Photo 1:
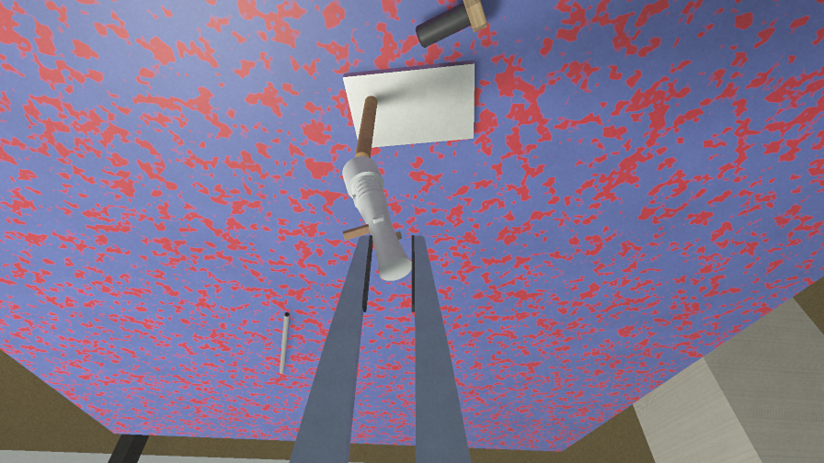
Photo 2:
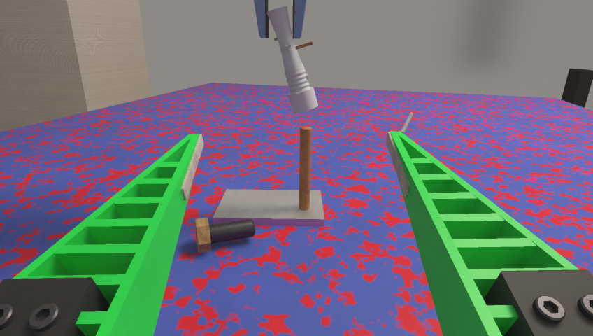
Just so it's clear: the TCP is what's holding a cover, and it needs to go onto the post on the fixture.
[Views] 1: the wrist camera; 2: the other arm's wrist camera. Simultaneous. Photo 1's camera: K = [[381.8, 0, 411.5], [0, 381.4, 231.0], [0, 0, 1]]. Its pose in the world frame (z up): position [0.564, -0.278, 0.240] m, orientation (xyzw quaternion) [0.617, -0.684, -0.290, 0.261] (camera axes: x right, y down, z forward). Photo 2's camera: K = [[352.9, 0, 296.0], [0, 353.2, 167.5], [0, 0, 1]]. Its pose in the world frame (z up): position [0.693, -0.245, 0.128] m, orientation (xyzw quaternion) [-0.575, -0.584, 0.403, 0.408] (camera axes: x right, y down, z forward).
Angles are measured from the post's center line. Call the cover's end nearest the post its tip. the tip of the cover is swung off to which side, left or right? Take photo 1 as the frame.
left
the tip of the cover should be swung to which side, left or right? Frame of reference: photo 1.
right
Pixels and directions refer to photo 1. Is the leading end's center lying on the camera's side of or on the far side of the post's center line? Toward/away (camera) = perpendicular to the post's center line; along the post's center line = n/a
Camera's side
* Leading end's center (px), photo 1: (360, 171)
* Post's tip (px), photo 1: (362, 158)
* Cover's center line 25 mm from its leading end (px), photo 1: (371, 202)
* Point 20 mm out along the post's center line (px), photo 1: (358, 182)
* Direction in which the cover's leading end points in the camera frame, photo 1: [-0.30, -0.69, 0.66]
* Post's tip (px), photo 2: (305, 127)
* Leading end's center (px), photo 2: (305, 109)
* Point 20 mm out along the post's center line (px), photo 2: (306, 99)
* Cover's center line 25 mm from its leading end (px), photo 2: (295, 73)
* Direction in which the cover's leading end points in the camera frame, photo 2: [0.29, 0.91, 0.29]
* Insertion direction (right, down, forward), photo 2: [-0.01, 0.94, 0.34]
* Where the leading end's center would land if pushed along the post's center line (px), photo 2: (305, 128)
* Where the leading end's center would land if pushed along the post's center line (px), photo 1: (362, 155)
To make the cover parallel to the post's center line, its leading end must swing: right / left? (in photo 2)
Left
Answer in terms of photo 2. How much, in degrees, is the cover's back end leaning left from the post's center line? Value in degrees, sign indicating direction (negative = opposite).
+17
